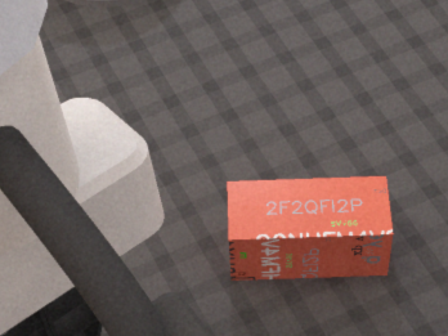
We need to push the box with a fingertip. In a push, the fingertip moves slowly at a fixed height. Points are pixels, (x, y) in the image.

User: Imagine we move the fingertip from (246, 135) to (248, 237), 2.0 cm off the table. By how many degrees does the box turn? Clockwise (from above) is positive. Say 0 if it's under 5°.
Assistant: -40
